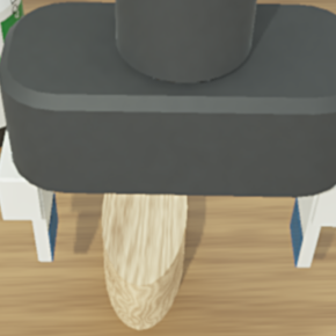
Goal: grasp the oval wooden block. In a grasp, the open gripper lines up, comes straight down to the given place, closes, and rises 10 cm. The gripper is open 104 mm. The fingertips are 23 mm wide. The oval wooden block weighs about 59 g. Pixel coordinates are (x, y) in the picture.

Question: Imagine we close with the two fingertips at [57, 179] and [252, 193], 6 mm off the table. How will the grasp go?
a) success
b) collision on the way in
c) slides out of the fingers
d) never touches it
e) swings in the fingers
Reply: a
